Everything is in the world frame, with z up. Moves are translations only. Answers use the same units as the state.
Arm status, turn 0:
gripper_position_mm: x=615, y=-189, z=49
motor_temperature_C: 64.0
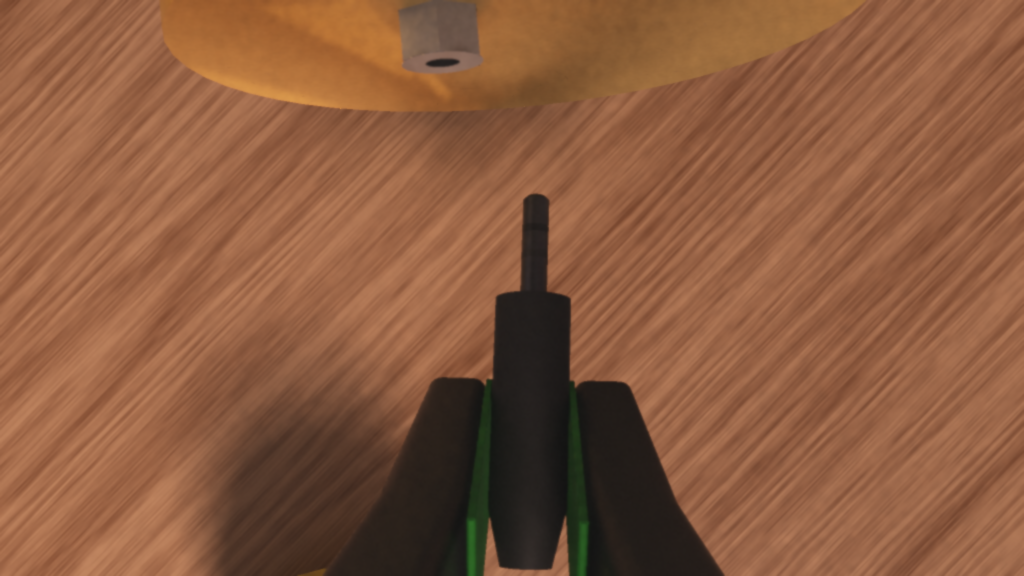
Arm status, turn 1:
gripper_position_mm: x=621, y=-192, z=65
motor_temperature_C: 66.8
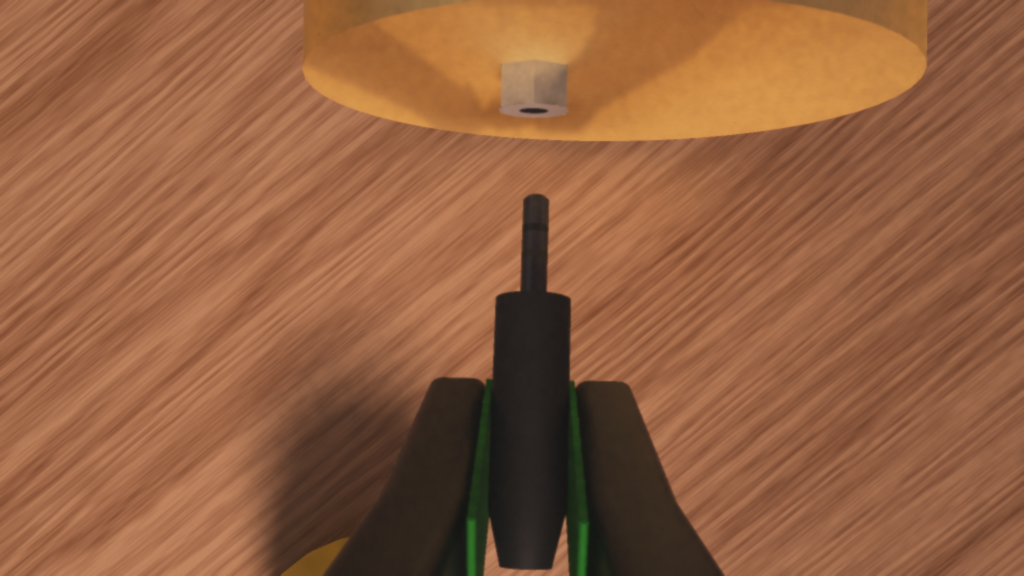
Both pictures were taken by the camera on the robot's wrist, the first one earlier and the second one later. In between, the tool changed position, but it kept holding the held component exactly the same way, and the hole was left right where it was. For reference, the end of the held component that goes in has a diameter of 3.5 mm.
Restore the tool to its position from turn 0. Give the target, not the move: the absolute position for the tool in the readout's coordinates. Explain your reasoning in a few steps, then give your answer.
Now at x=621, y=-192, z=65
Move by x=-6, y=3, z=-16
x: 621 - 6 = 615
y: -192 + 3 = -189
z: 65 - 16 = 49
Answer: x=615, y=-189, z=49

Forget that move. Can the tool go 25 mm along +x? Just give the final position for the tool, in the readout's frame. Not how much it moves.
x=646, y=-192, z=65
